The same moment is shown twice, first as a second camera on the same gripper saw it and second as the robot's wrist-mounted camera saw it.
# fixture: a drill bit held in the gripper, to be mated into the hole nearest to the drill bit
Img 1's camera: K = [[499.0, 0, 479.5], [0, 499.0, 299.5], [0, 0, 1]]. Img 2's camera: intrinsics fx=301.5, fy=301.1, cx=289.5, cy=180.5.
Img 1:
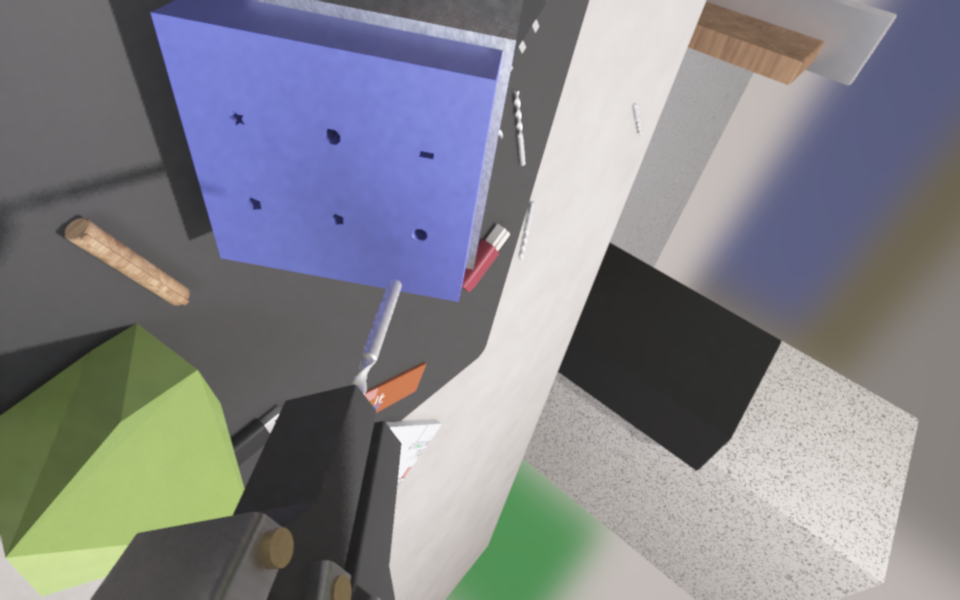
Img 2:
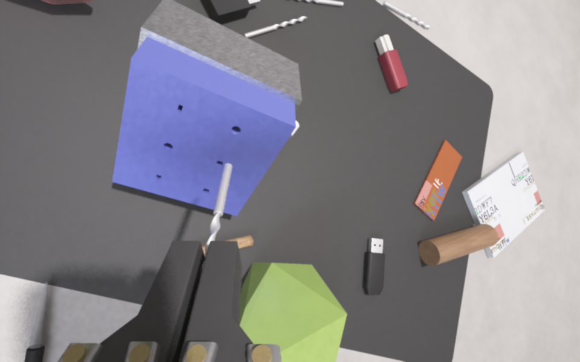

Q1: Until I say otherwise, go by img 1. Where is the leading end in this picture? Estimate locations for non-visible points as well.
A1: (395, 283)
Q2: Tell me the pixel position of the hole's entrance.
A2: (419, 235)
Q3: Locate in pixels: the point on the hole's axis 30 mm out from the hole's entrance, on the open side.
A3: (397, 303)
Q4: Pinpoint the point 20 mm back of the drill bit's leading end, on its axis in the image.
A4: (376, 336)
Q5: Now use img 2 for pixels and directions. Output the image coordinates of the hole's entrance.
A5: (236, 130)
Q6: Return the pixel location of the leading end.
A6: (228, 165)
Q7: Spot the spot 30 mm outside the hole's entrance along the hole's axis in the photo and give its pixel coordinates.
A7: (229, 173)
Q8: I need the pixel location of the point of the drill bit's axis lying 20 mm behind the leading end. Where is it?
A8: (221, 199)
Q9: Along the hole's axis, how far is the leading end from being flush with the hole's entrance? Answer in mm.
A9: 23.3 mm
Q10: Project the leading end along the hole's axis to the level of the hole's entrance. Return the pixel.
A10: (233, 133)
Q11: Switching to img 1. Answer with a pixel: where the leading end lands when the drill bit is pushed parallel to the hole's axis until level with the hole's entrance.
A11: (412, 232)
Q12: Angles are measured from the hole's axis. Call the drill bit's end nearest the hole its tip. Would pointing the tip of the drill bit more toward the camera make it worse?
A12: No
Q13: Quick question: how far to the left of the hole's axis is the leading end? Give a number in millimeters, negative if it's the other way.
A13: +2.3
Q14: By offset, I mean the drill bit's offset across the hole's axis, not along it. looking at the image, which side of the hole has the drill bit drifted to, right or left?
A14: left
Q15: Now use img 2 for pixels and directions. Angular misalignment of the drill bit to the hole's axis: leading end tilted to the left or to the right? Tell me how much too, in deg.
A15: 2° right
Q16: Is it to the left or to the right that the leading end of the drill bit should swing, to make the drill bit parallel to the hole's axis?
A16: Left
